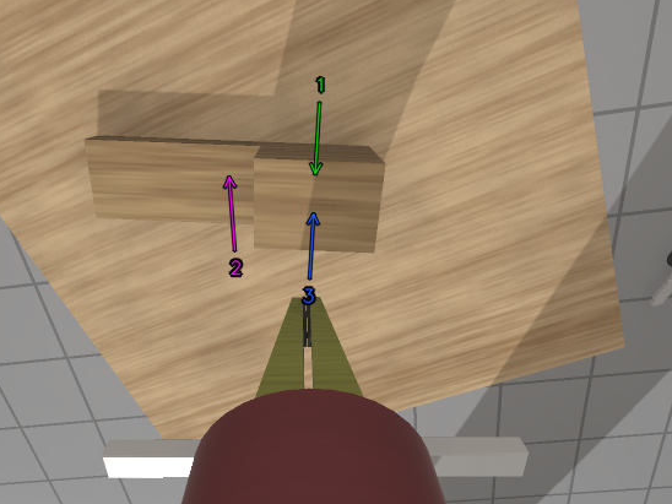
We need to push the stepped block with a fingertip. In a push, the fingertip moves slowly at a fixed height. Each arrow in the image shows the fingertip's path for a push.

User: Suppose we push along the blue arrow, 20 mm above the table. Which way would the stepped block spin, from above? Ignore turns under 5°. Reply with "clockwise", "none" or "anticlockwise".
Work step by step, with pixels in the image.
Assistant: The push goes from [309, 278] to [313, 213].
In the image, it goes mostly up.
The center of mass is at [267, 188].
The push's line passes right of the center of mass.
Pushing up, right of the center of mass, turns it counterclockwise.
Answer: anticlockwise
